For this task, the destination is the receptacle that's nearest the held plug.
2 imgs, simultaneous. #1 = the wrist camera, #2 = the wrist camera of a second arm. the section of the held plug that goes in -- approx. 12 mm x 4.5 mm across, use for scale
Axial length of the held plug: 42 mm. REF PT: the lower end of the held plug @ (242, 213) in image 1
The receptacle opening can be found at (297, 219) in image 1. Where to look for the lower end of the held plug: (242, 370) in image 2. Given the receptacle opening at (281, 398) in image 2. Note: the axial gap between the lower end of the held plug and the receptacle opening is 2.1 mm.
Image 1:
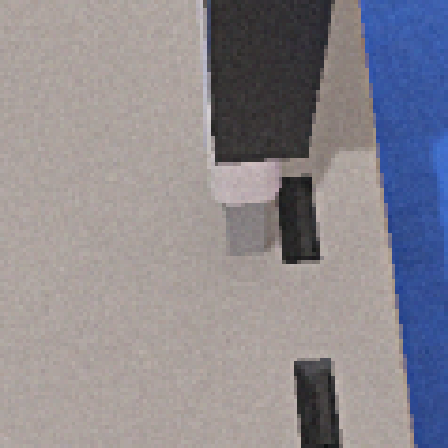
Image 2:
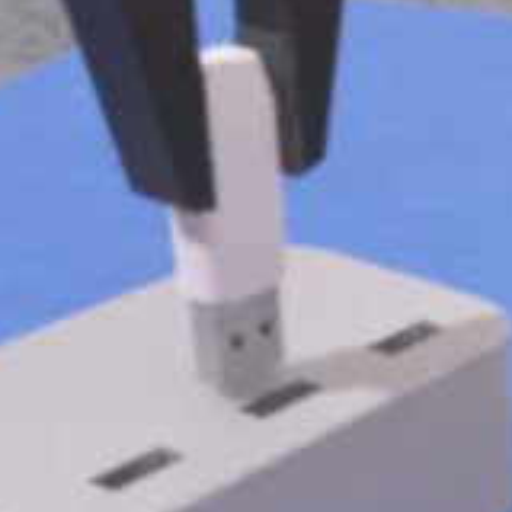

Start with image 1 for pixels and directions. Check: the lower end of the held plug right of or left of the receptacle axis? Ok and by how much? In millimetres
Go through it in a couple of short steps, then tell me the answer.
Bottom at (242, 213), receptacle at (297, 219)
Gap along the axis ≈ 2.1 mm
Pushed straight in, it lands at (242, 223)
Its miss has a component of 54.8 px left
Scale that way ≈ 8.08 px/mm
Offset = 54.8 / 8.08 = 6.8 mm
Answer: 6.8 mm left

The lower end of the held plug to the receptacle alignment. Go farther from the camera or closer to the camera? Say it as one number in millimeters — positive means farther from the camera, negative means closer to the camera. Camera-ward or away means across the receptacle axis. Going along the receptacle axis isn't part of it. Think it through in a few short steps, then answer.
Image 1: bottom at (242, 213), receptacle at (297, 219)
Image 2: bottom at (242, 370), receptacle at (281, 398)
Let g be the gap along the axis, d the offset away from image 1's camera, and s the offset to the right in image 1
s ≈ -6.8 mm
In image 1 it looks 0.5 mm out along the axis: 0.55 g + 0.83 d + 0.03 s = 0.5
In image 2 it looks 4.0 mm out along the axis: 0.9 g + 0.27 d - 0.33 s = 4.0
Solving: g = 2.1 mm, d = -0.6 mm
Answer: +0.6

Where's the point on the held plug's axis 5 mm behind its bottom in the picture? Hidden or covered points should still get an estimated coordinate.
(242, 188)

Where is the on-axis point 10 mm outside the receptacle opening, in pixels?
(299, 170)

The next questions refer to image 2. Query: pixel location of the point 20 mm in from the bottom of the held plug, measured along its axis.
(228, 228)

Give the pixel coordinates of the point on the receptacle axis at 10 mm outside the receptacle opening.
(275, 328)

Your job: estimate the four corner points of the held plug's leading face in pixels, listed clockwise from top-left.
(196, 381), (261, 351), (286, 360), (222, 390)

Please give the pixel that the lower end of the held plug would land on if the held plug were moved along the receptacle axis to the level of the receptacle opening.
(243, 385)
